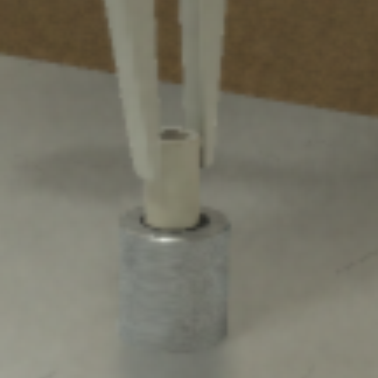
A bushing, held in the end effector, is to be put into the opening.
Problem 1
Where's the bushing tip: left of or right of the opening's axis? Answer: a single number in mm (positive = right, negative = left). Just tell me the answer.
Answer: -0.6
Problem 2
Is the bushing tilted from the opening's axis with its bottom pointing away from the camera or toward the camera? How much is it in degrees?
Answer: 0°
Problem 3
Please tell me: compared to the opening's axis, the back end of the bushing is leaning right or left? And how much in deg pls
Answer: 0°
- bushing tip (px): (171, 220)
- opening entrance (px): (174, 220)
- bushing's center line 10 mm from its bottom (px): (172, 170)
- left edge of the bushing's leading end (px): (144, 219)
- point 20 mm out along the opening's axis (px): (176, 119)
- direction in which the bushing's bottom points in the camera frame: [-0.03, 0.95, 0.31]
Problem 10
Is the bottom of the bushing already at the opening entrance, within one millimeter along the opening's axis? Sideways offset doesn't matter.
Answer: yes
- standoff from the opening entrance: 0.2 mm
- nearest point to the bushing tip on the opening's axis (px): (174, 219)
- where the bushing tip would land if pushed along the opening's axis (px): (171, 221)
